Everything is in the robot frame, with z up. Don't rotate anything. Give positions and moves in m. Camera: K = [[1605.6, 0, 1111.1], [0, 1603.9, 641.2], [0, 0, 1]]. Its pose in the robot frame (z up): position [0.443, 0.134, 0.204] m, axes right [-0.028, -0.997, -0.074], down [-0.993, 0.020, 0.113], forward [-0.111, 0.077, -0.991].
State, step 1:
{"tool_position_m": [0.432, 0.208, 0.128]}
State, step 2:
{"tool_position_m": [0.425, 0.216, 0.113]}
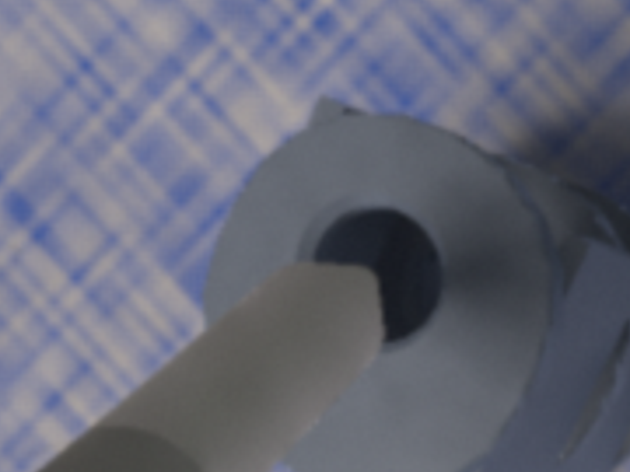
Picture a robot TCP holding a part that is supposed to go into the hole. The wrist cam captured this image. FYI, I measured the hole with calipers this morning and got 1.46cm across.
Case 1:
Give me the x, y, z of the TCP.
[0.425, 0.216, 0.113]
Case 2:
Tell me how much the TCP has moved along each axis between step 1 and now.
[-0.007, 0.008, -0.015]
